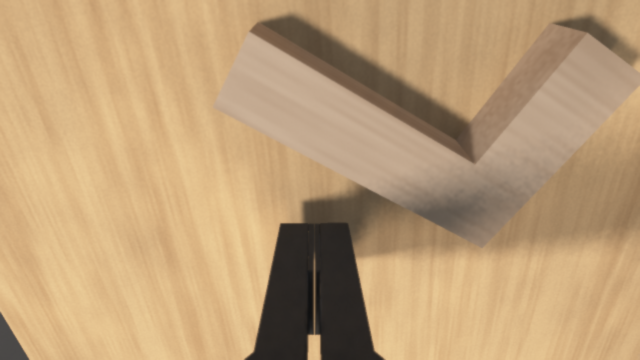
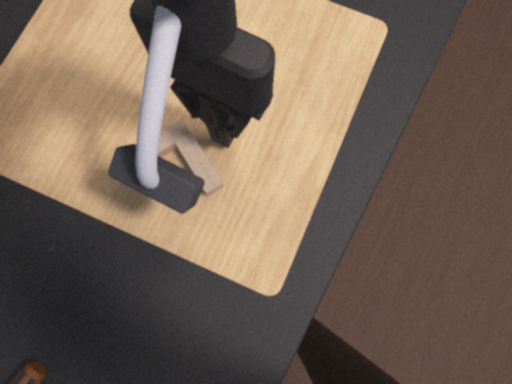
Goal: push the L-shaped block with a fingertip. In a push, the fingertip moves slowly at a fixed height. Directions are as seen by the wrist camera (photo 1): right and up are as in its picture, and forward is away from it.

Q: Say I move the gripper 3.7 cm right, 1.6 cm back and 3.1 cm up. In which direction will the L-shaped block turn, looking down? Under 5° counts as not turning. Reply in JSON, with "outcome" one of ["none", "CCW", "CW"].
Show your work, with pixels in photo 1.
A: The push goes from [314, 254] to [450, 150].
In photo 1, it goes mostly right.
The center of mass is at [426, 133]. Projected to the push's height, it's at [428, 137].
The push's line passes below the center of mass.
Pushing right, below the center of mass, turns it counterclockwise.
Answer: {"outcome": "CCW"}
